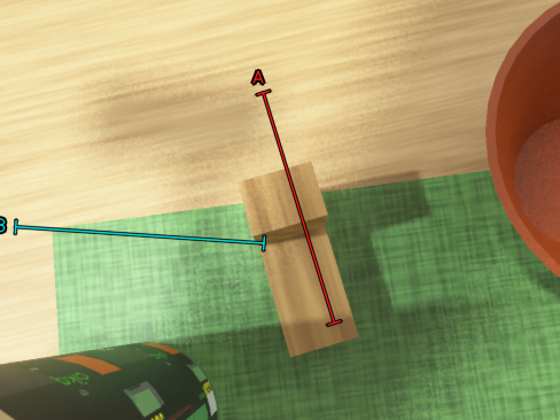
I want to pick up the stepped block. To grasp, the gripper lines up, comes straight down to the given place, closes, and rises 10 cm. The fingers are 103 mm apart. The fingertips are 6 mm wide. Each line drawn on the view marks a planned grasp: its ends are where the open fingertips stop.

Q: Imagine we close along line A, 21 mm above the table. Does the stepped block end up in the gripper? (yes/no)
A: yes
